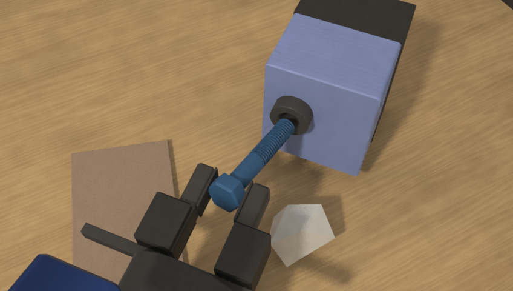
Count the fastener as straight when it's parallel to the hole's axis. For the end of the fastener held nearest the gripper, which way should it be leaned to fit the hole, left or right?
right
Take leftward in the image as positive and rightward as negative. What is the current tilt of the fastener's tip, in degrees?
-11.5°
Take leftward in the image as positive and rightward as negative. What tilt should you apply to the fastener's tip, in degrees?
11.5°
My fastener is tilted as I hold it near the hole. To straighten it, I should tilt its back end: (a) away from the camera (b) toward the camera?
a
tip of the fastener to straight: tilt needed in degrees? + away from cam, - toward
-7.1°
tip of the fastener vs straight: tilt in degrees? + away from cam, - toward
+7.1°
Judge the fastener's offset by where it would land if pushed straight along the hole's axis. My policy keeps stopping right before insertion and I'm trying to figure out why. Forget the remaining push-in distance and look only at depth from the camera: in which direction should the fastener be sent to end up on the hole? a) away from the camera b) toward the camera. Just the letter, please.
b
